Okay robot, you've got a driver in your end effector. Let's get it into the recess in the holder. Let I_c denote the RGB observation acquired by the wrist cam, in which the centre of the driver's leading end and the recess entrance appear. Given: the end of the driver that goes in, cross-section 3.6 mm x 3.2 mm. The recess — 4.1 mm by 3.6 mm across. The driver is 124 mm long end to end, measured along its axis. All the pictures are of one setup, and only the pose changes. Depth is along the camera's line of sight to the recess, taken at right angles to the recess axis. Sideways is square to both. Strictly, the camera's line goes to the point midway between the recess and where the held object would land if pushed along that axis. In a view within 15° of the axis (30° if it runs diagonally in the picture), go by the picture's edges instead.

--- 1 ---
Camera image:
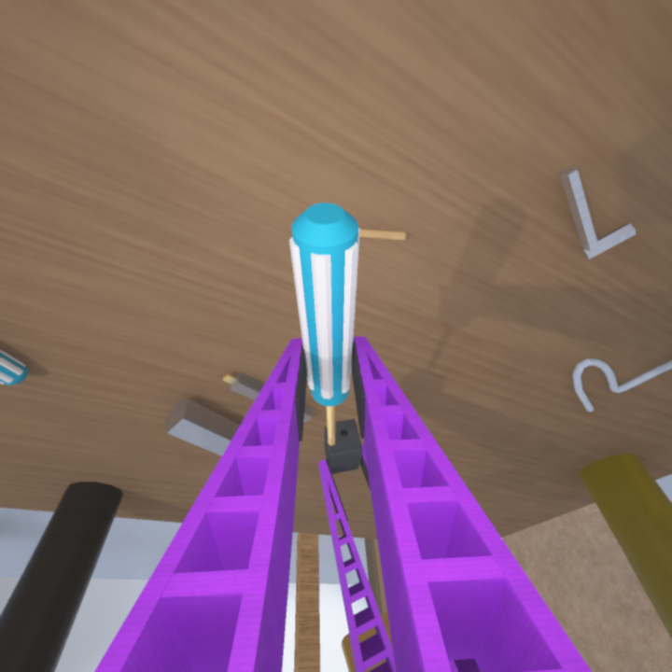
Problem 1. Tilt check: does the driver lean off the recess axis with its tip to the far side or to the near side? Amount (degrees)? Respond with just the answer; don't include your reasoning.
far side, 1°
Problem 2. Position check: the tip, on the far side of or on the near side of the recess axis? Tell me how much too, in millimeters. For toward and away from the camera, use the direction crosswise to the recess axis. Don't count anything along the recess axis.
near side, 6.2 mm
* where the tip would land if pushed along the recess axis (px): (331, 443)

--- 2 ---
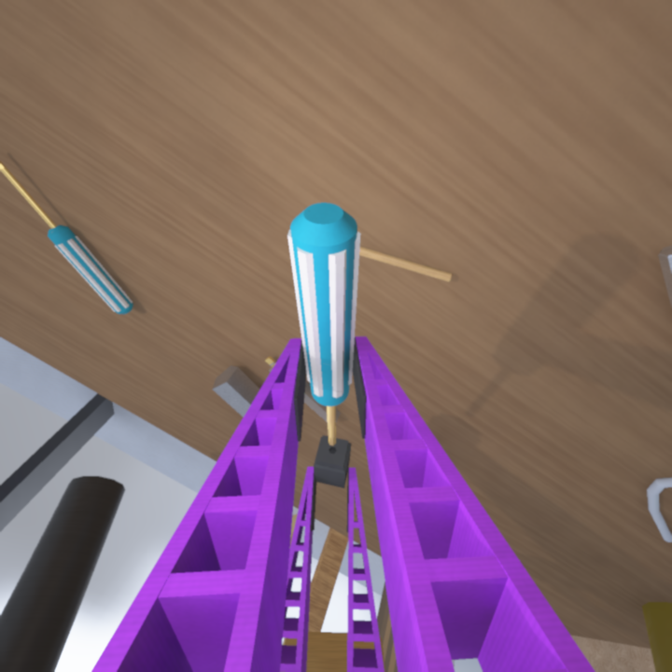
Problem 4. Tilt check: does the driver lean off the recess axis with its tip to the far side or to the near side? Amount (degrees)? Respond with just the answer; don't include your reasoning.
0°
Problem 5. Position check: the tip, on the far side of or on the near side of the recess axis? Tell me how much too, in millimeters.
near side, 0.1 mm
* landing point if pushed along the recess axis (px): (332, 450)

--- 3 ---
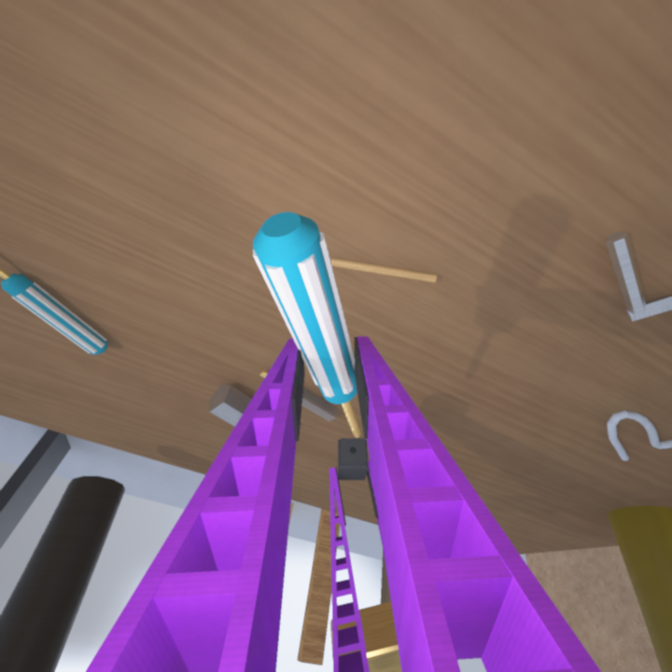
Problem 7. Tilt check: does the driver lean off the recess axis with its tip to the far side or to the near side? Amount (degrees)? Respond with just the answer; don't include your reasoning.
far side, 2°
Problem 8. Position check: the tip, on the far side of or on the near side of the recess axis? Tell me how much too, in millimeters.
near side, 0.3 mm
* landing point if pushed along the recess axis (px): (354, 451)

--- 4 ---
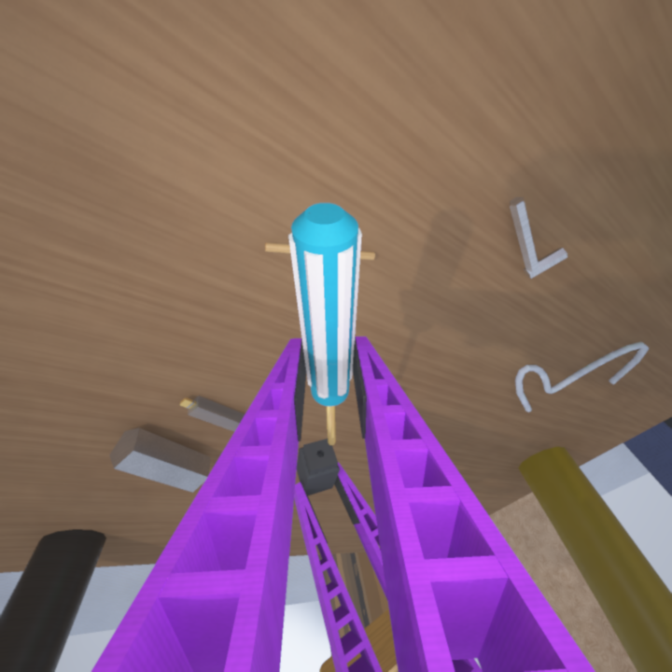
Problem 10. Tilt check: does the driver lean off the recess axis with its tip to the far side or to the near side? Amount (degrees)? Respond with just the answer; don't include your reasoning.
far side, 6°
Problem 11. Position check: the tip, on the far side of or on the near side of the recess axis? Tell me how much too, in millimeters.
far side, 3.9 mm
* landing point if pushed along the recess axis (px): (329, 448)

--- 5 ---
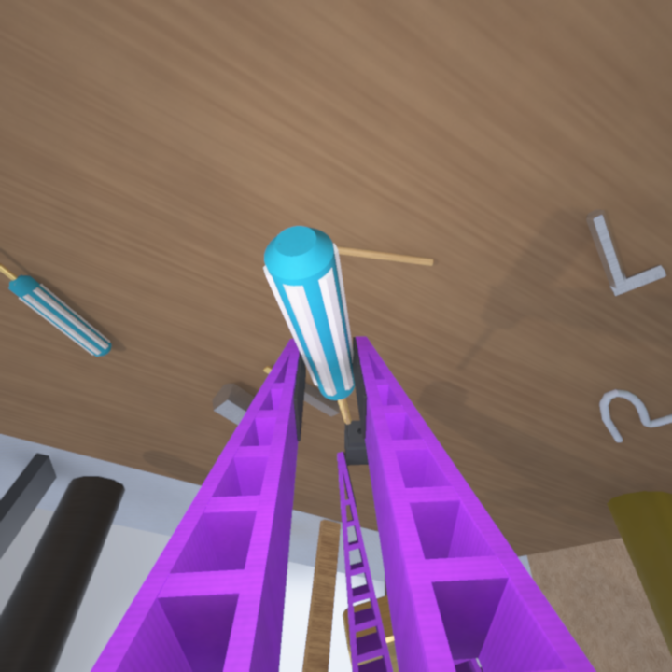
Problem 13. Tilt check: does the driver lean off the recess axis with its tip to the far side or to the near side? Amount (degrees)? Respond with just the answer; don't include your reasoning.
far side, 9°
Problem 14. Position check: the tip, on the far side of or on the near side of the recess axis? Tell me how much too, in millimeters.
near side, 6.3 mm
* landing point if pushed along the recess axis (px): (346, 440)

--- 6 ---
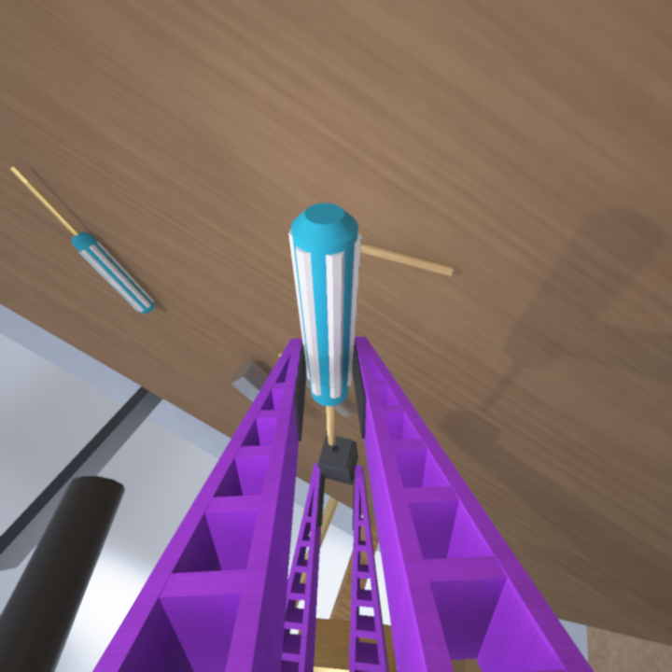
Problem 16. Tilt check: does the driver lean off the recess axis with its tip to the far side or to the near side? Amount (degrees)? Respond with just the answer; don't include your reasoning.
near side, 1°
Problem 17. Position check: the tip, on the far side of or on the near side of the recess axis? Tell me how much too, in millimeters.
far side, 0.6 mm
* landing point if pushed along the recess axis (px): (333, 448)

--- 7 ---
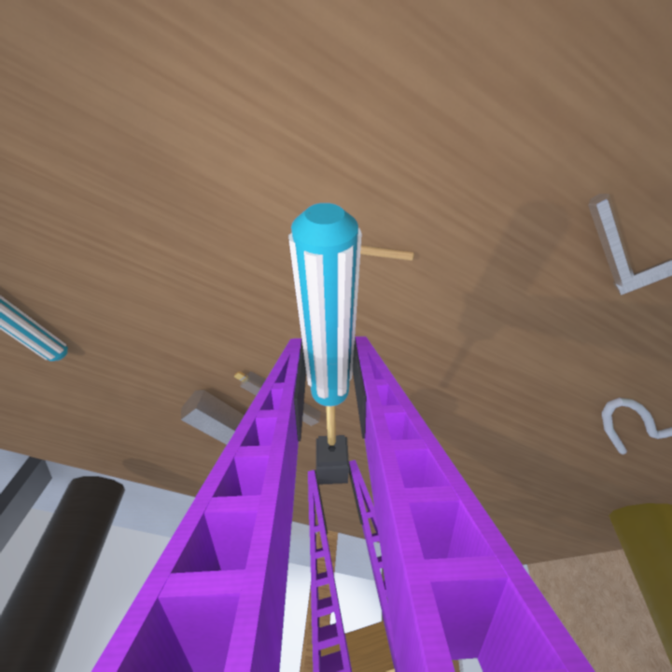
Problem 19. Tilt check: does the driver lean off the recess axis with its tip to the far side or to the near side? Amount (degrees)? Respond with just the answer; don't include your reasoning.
0°
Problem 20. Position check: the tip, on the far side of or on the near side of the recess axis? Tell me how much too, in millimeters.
0.0 mm
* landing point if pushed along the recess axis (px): (331, 448)

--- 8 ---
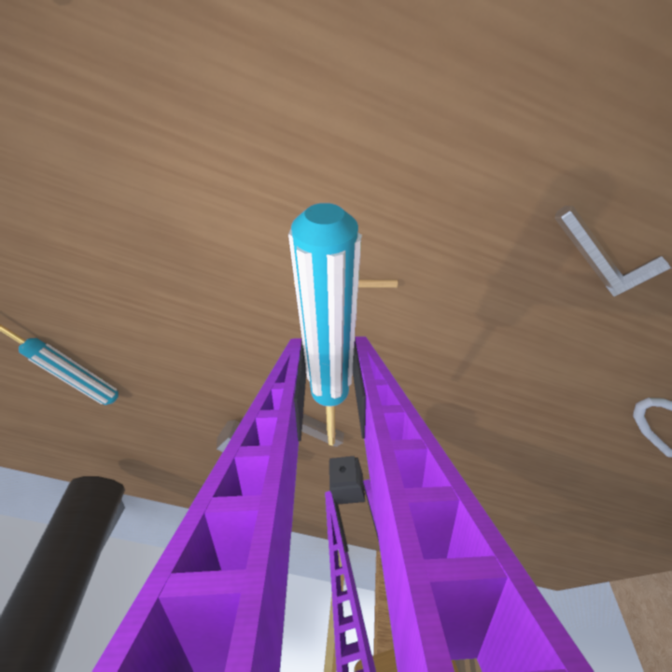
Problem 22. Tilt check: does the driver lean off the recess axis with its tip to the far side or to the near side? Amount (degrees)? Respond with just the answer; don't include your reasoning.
far side, 6°
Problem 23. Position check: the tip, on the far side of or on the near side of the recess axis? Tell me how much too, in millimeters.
far side, 3.8 mm
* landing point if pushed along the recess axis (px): (340, 462)
